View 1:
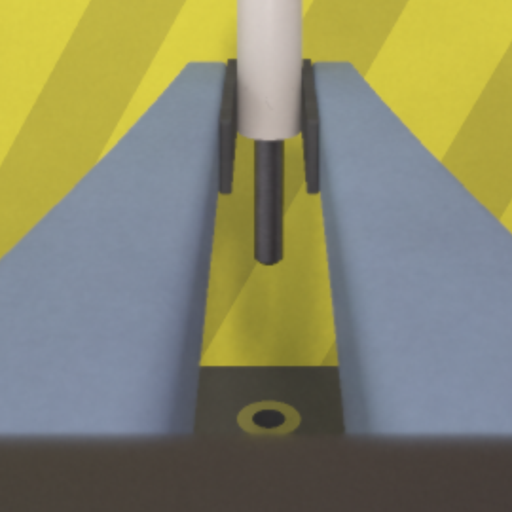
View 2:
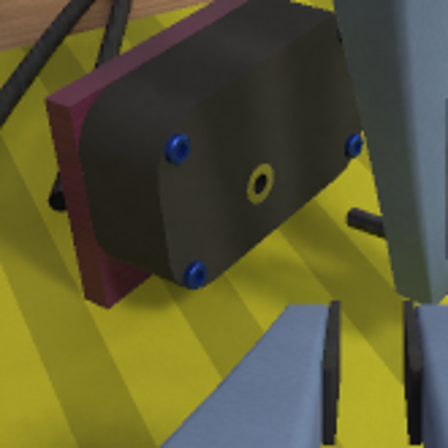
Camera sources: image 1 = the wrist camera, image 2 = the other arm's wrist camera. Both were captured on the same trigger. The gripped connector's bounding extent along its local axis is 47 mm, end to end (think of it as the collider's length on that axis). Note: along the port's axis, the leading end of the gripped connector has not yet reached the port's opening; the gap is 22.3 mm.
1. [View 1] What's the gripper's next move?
It's lined up and straight, so push it straight in.
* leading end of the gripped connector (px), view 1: [268, 260]
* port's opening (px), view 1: [268, 418]
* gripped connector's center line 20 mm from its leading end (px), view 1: [269, 114]
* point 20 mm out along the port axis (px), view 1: [268, 277]
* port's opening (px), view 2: [260, 183]
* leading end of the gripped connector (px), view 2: [349, 216]
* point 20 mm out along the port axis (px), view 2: [339, 212]
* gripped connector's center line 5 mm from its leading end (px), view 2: [370, 223]
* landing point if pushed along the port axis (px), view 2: [260, 184]
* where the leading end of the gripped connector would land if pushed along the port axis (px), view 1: [268, 418]
